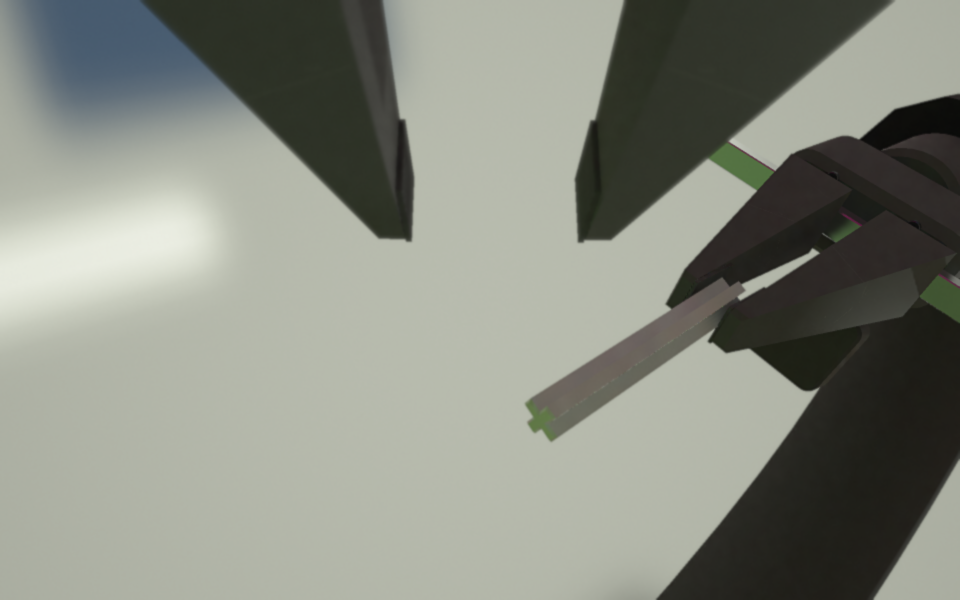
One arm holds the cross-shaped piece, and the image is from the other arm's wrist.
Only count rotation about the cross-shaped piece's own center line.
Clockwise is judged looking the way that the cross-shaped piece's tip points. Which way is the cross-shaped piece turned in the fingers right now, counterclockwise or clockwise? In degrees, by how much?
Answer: counterclockwise, 19°

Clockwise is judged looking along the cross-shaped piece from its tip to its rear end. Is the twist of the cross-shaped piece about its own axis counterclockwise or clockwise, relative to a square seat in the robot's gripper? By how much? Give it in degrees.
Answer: clockwise, 19°

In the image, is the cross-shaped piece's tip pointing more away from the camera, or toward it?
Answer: toward
